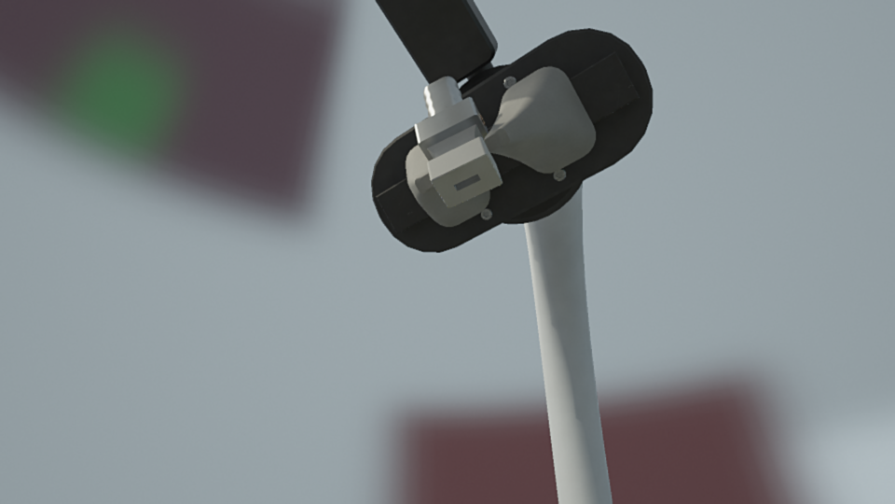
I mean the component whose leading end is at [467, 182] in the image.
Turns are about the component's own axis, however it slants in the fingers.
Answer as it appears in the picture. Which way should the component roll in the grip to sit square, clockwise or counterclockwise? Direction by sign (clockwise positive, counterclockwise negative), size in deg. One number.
-9
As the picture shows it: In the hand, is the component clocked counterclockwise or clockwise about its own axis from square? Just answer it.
Clockwise
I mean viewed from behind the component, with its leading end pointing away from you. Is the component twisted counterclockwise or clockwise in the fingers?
Counterclockwise
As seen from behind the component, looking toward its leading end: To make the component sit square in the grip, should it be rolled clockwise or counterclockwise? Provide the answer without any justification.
Clockwise
